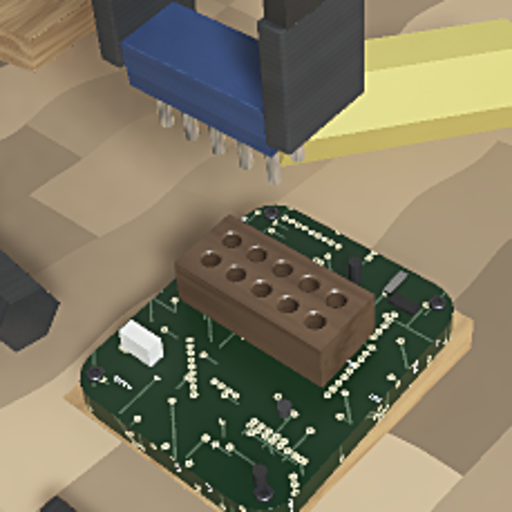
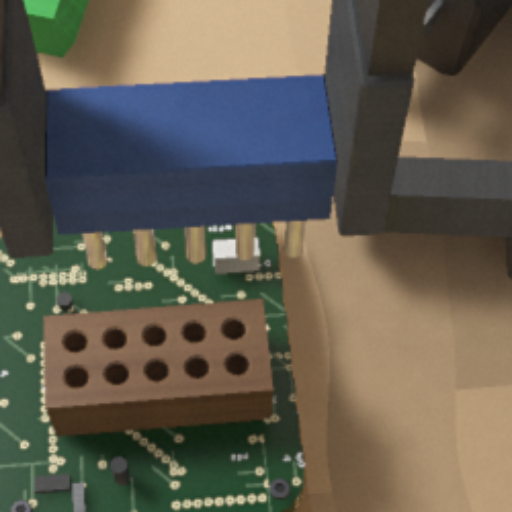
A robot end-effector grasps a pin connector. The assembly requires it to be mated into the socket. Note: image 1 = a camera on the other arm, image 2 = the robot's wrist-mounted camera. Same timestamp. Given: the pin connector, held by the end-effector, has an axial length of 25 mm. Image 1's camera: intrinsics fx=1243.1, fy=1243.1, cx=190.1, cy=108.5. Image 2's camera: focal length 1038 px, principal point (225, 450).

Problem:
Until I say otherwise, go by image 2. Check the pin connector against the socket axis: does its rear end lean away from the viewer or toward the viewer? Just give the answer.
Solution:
away
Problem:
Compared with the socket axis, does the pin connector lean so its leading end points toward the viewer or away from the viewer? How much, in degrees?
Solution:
4° toward
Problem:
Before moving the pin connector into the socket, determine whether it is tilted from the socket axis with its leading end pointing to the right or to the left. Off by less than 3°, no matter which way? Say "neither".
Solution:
neither
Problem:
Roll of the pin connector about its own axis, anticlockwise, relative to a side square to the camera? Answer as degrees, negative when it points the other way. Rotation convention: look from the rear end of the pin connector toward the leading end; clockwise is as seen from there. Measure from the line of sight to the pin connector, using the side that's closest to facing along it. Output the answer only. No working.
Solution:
+1
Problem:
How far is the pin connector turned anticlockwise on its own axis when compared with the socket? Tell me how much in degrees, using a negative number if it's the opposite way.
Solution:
-1
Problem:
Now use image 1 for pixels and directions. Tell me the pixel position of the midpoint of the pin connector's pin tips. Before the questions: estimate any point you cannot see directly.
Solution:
(231, 139)
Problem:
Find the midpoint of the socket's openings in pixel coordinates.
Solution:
(272, 278)
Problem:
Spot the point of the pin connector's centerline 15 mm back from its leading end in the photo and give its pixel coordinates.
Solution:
(222, 89)
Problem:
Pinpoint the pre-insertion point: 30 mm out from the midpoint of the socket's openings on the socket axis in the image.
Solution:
(264, 187)
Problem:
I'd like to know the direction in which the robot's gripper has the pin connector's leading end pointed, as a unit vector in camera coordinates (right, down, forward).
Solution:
[0.15, 0.73, 0.66]
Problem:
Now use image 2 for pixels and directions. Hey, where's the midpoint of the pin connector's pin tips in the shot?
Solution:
(194, 235)
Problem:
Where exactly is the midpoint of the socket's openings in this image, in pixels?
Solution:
(156, 352)
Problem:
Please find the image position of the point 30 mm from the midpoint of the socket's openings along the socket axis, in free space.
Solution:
(142, 268)
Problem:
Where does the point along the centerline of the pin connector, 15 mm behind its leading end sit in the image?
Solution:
(191, 173)
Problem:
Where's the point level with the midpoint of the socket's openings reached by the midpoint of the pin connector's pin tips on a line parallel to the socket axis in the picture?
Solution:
(203, 350)
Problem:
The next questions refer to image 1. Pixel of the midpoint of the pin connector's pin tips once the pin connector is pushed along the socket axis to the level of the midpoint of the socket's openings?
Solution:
(243, 260)
